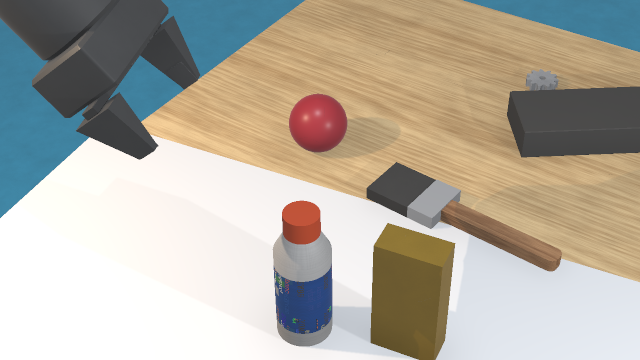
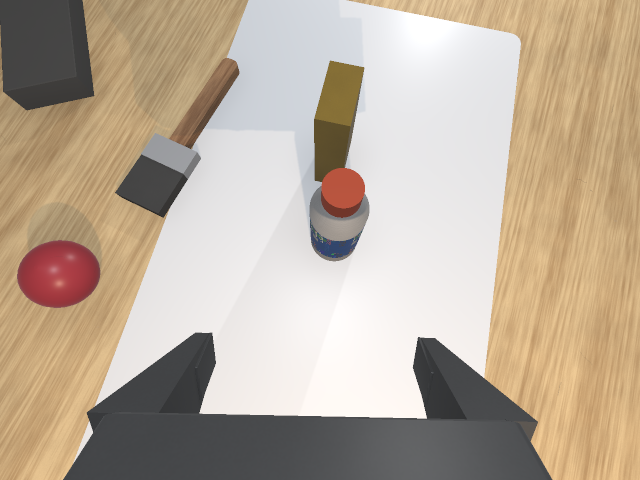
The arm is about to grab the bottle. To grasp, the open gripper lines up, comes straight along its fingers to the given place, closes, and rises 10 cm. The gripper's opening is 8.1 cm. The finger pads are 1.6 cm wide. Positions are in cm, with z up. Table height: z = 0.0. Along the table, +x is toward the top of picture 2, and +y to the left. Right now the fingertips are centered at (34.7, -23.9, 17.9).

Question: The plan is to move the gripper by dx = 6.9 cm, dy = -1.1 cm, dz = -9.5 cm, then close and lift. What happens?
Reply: The fingers miss it, and close on air.

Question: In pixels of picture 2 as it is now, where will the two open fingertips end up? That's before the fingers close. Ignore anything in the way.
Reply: (273, 243) and (387, 246)

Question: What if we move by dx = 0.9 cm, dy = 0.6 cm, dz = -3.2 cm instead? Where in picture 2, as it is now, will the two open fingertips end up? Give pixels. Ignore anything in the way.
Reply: (222, 327) and (385, 331)

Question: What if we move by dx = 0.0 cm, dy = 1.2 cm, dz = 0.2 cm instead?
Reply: (182, 348) and (385, 352)

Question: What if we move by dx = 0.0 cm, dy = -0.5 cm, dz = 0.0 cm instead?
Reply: (226, 347) and (427, 352)

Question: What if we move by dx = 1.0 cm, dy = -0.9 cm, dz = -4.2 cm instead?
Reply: (255, 326) and (410, 330)
